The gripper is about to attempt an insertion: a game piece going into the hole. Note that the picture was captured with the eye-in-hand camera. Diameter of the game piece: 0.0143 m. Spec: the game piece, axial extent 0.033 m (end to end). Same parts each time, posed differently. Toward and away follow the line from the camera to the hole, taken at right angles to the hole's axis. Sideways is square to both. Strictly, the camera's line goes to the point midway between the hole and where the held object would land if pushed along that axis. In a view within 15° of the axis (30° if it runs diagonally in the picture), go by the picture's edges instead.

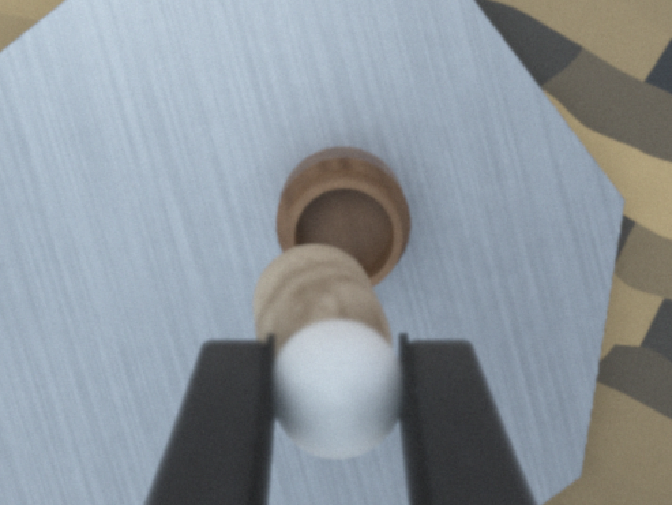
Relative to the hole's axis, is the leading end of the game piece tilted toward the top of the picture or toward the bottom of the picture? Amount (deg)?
1 degree up

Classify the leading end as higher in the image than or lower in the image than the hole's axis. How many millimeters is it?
3.2 mm higher

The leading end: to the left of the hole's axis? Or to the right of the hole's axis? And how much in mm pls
4.5 mm left

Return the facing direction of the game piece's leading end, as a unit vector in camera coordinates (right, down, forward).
[-0.10, -0.13, 0.99]

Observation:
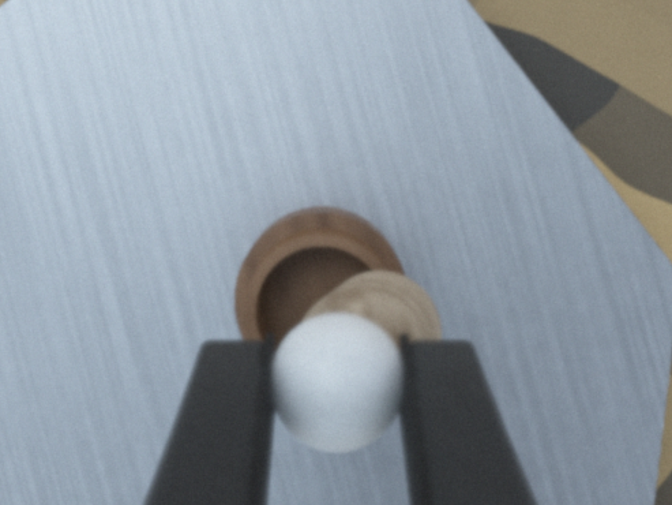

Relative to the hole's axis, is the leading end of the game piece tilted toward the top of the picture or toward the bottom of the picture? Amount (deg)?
1 degree up

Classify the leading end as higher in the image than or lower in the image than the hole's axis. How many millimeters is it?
1.6 mm lower

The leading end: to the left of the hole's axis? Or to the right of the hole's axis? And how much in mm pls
7.3 mm right

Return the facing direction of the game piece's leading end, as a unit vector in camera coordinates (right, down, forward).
[0.21, 0.02, 0.98]

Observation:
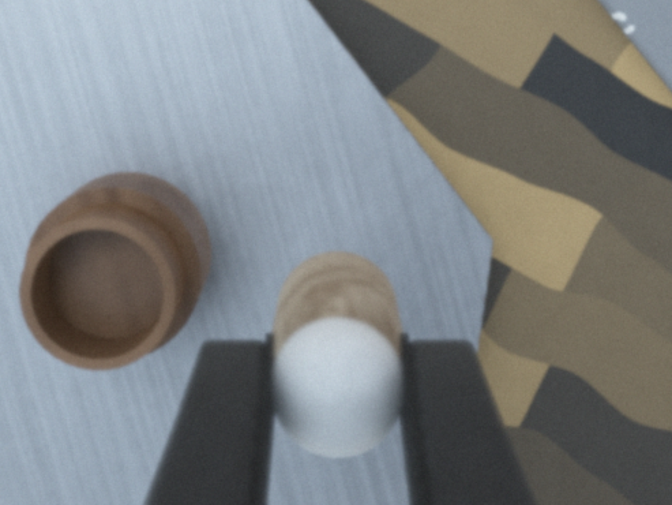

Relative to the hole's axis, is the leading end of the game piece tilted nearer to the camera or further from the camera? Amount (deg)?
0 degrees

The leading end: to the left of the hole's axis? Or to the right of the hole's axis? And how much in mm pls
27.7 mm right

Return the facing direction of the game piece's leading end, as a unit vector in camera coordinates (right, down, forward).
[0.01, -0.09, 1.00]

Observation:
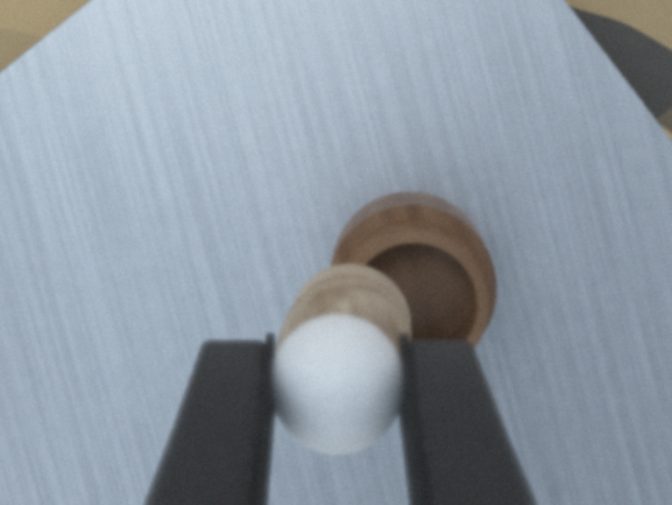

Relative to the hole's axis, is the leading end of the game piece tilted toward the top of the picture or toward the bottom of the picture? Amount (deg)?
3 degrees down

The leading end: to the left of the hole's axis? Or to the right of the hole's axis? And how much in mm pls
7.8 mm left

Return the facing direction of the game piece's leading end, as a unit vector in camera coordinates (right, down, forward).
[0.07, -0.02, 1.00]

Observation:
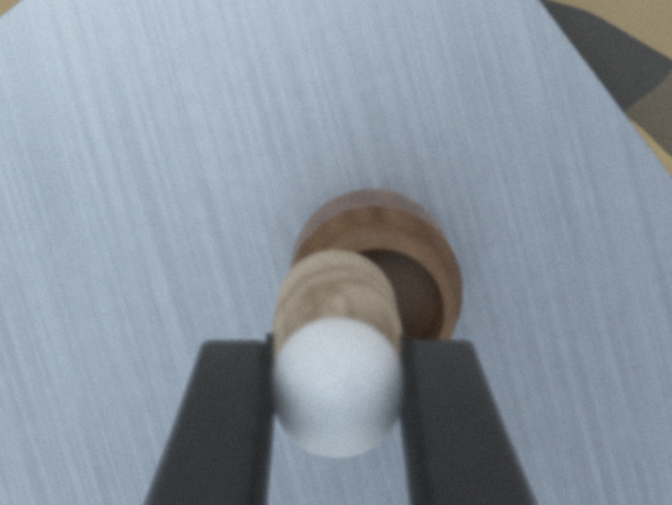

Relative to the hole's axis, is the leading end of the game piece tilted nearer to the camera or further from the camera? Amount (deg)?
0 degrees

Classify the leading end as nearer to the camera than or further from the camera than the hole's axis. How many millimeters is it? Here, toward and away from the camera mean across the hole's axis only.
2.0 mm nearer

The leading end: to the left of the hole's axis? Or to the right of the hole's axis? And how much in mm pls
5.2 mm left

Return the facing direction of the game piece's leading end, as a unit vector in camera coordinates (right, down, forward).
[0.00, -0.10, 1.00]

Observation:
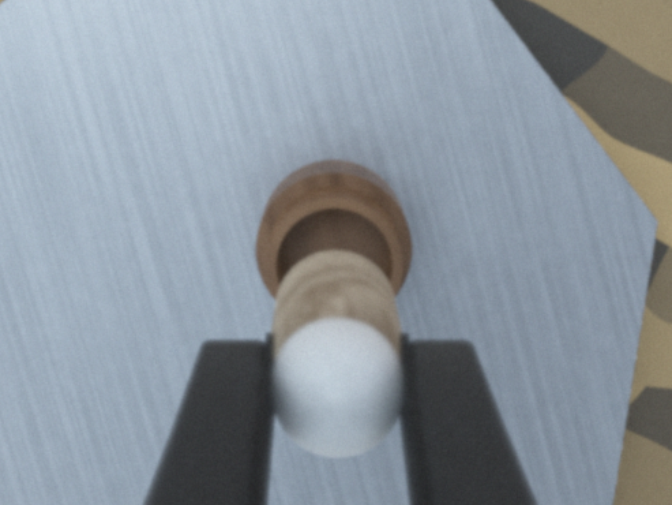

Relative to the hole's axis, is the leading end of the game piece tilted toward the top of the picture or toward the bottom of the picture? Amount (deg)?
0 degrees

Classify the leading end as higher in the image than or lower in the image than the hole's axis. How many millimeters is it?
0.0 mm

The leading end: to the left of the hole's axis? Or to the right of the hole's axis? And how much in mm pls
0.0 mm

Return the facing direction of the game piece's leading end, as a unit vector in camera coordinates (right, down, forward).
[0.00, -0.10, 1.00]

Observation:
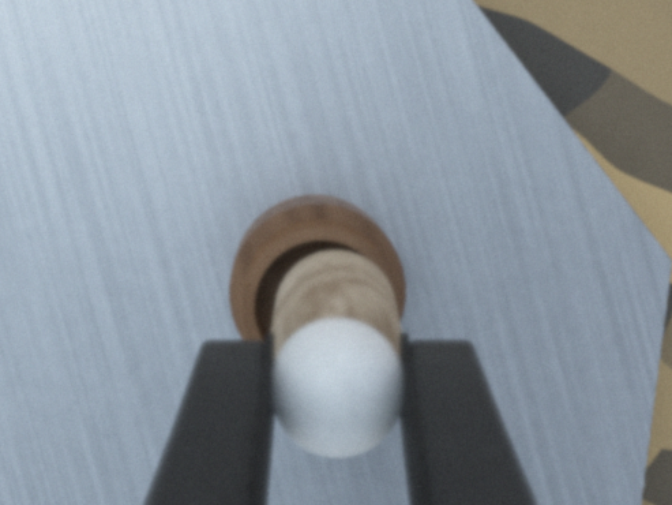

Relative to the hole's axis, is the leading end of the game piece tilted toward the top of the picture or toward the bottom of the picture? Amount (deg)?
5 degrees up

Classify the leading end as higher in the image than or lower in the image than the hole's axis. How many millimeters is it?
0.1 mm higher

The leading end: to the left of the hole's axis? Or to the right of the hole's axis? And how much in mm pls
1.7 mm right

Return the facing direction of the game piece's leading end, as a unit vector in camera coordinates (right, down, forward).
[0.00, -0.10, 1.00]

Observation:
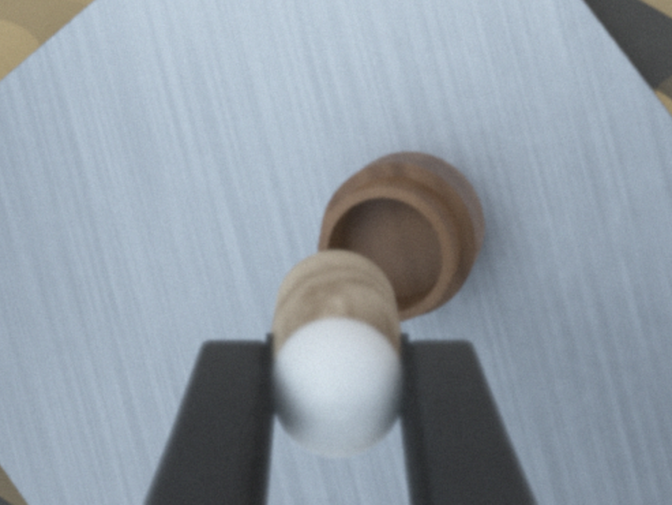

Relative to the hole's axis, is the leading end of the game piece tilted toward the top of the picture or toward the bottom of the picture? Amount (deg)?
0 degrees

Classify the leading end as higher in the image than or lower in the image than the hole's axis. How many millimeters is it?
1.7 mm lower

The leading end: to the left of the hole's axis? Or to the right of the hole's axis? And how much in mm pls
1.9 mm left

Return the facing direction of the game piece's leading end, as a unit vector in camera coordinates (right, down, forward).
[0.00, -0.10, 1.00]
